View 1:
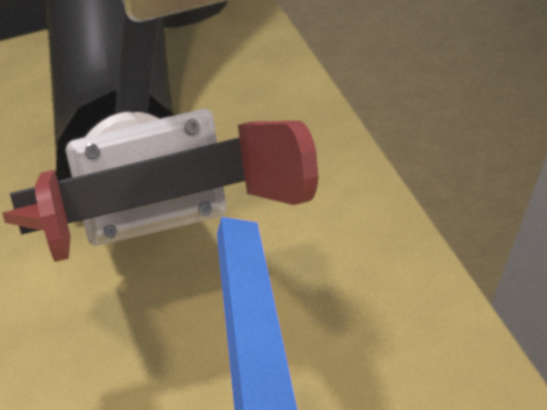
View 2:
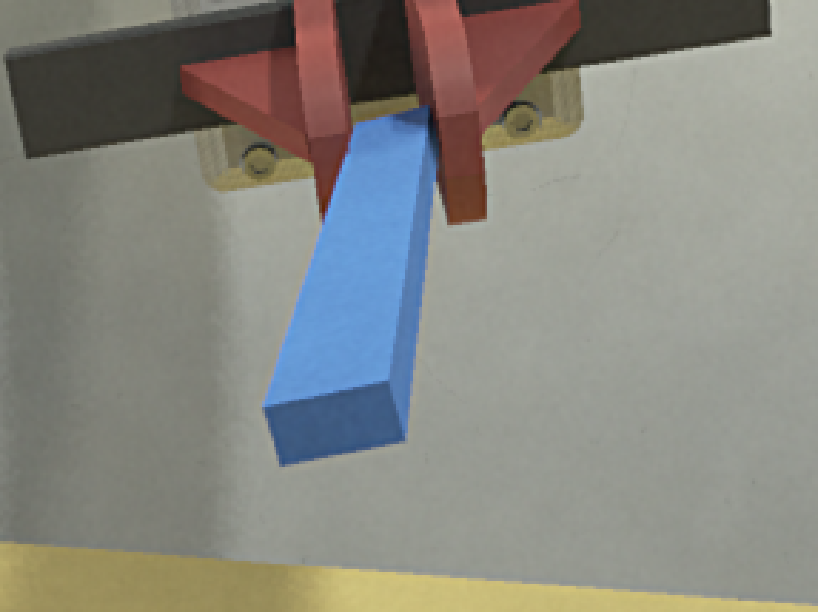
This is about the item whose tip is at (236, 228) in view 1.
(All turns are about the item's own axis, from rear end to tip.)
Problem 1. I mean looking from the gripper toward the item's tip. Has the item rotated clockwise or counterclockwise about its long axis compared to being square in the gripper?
clockwise
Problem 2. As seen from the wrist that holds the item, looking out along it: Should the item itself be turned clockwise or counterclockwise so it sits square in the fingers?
counterclockwise
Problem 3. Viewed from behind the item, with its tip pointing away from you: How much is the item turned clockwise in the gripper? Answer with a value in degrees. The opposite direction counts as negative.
7
